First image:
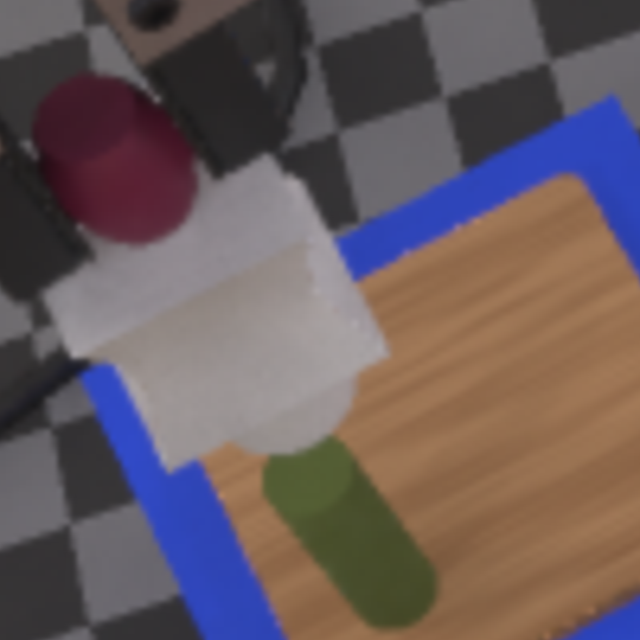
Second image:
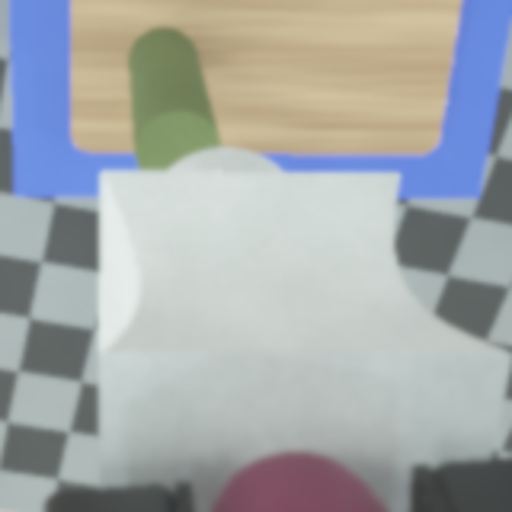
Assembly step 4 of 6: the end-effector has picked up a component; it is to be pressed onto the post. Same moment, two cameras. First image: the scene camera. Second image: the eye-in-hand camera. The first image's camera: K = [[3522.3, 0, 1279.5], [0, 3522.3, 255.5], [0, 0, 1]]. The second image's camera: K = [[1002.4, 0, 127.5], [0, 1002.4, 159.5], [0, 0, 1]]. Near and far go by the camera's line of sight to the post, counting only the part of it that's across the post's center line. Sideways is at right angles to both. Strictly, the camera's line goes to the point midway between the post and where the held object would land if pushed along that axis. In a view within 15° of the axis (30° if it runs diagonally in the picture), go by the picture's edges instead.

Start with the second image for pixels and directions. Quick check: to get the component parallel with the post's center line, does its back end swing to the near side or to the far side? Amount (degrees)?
0°
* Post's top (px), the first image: [307, 473]
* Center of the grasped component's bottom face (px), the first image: [285, 391]
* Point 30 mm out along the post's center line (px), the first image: [230, 372]
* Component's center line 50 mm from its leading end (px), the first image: [145, 200]
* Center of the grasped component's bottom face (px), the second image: [221, 215]
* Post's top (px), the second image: [178, 152]
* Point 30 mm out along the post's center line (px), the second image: [196, 259]
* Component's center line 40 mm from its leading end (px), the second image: [271, 428]
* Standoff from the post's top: 19.7 mm
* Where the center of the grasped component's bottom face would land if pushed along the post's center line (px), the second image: [206, 150]
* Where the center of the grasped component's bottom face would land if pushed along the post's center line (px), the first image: [333, 457]
